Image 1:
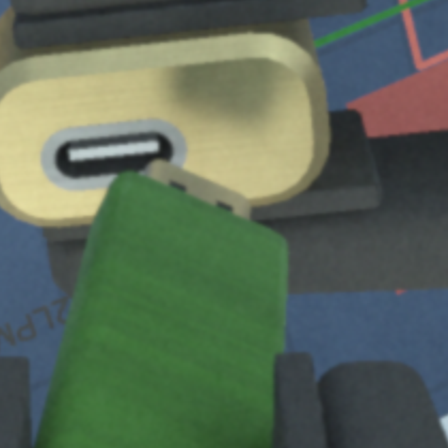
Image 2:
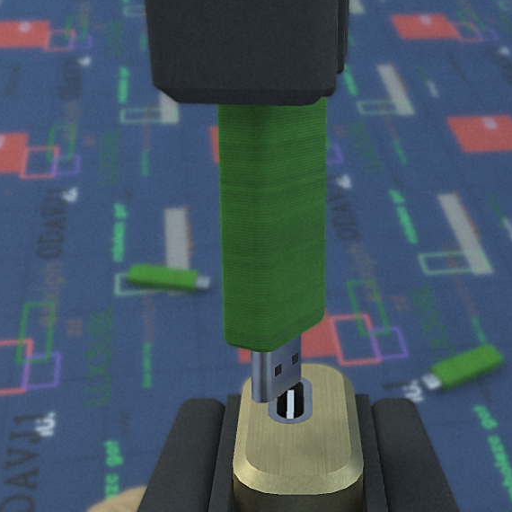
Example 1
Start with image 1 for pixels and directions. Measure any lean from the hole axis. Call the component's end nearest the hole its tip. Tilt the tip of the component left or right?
Left
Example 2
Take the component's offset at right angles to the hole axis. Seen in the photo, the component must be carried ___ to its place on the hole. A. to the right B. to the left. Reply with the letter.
B
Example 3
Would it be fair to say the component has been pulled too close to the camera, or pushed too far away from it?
pushed
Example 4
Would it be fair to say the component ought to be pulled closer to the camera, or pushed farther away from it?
pulled
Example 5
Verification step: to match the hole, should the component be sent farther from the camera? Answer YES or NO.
NO
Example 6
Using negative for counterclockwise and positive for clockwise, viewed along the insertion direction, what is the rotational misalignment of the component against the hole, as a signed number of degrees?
+30°
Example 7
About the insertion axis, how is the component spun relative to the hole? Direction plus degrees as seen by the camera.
CW 30°
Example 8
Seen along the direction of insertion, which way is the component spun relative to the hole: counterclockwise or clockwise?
It's spun clockwise.
